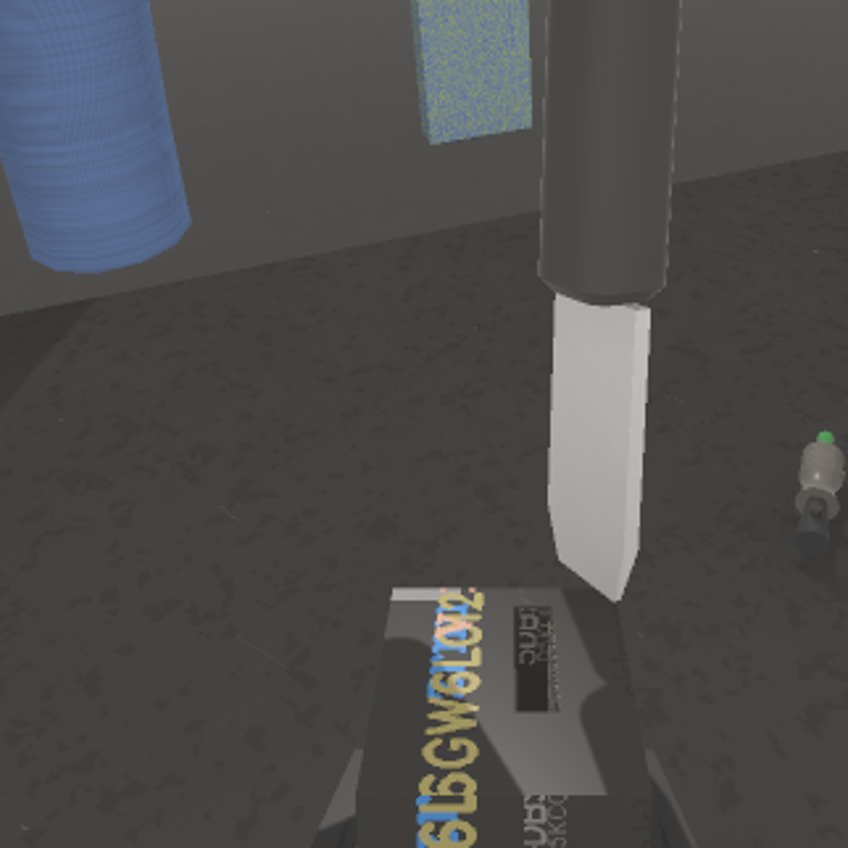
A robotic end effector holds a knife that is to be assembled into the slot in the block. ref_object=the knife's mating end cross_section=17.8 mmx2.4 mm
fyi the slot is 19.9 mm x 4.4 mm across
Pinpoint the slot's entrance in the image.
[534, 655]
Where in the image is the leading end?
[588, 578]
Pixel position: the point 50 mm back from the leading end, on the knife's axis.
[603, 225]
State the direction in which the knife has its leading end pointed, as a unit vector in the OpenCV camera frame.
[-0.03, 0.98, 0.18]
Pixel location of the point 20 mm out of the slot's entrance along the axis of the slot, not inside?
[535, 509]
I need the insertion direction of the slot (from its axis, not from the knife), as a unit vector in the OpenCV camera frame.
[0.00, 0.97, 0.24]
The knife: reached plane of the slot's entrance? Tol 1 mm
Yes
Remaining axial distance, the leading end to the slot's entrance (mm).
0.5 mm
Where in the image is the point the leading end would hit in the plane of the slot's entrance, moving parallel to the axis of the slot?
[588, 581]
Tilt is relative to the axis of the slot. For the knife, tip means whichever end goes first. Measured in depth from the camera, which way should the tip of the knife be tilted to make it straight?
Away from the camera
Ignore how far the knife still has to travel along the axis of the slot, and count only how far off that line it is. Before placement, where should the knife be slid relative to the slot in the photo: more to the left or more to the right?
It should be slid more to the left.
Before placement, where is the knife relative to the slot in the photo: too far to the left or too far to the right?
It's too far to the right.
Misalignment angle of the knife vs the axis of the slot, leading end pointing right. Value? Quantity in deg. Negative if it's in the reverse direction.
-1
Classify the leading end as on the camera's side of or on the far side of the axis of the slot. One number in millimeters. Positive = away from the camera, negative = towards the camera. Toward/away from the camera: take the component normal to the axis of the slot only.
16.3
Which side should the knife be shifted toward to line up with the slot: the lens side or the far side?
the lens side
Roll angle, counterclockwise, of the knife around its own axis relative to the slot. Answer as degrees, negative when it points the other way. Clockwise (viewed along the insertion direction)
31
